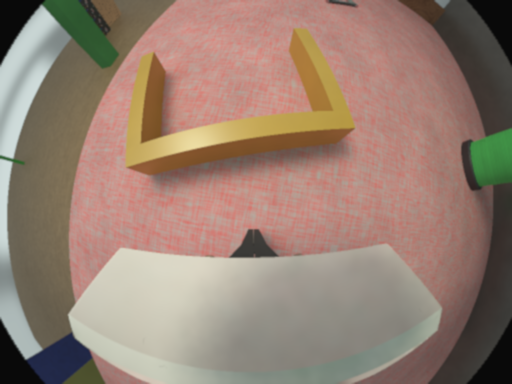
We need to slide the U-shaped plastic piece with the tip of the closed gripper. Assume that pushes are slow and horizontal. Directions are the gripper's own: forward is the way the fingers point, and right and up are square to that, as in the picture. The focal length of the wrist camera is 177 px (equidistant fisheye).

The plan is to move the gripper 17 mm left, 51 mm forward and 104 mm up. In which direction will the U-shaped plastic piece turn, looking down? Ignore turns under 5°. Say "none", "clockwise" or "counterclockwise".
none
